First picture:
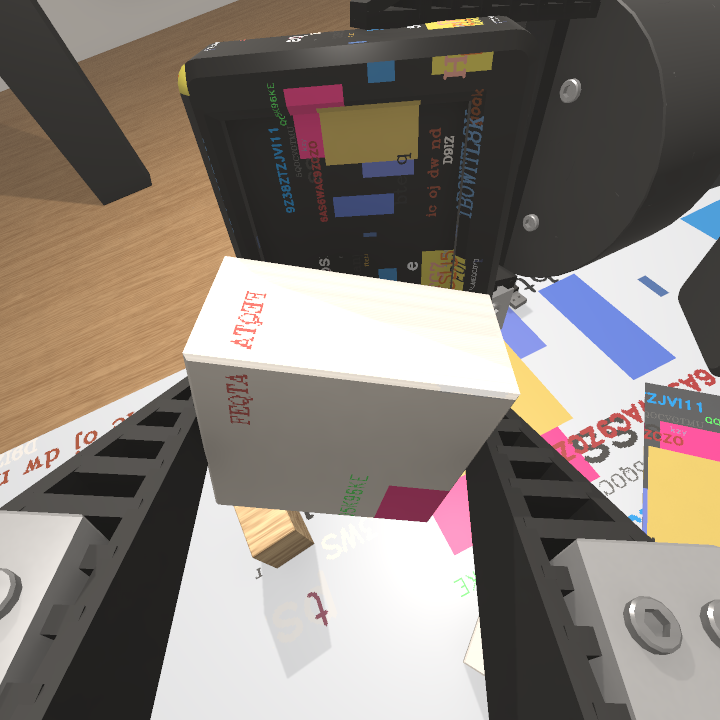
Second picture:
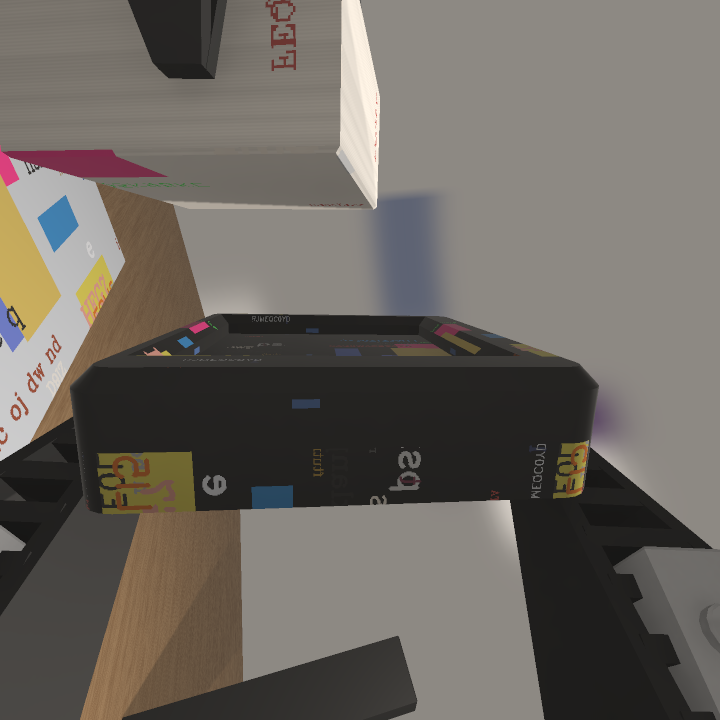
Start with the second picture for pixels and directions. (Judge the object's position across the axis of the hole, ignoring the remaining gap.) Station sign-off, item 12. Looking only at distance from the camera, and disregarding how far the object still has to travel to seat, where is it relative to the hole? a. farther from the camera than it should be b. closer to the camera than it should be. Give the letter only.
a

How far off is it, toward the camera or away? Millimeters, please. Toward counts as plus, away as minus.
-4.0 mm

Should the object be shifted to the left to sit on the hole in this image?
No
